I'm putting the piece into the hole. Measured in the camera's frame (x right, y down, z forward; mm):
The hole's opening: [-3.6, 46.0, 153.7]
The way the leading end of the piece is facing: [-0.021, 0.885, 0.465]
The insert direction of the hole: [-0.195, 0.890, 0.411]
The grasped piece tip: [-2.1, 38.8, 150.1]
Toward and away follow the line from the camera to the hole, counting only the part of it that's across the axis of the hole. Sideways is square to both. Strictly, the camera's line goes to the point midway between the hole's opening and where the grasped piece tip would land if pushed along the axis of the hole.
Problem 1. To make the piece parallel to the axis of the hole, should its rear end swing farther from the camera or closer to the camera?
Farther
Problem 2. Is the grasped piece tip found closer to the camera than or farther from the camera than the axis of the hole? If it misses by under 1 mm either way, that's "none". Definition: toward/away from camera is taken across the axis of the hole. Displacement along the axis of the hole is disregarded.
none
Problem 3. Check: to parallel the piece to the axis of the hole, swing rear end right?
Yes
